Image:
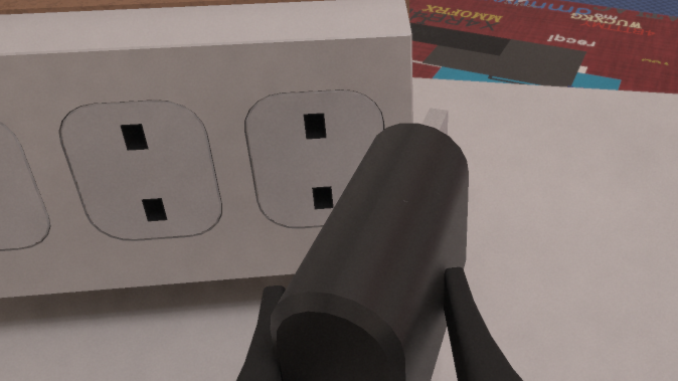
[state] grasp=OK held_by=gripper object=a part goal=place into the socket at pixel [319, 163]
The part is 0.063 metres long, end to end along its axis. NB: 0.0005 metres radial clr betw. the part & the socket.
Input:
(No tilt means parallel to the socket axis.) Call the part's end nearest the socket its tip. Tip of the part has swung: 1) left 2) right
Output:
2
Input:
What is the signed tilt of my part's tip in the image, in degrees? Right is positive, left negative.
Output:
21°
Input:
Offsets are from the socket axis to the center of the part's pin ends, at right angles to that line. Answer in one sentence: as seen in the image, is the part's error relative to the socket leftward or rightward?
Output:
Its error is rightward.
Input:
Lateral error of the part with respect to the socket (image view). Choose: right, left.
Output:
Right
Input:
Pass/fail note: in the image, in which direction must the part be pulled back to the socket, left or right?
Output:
Left
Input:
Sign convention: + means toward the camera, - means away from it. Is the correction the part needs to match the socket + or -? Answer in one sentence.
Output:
The correction is -.
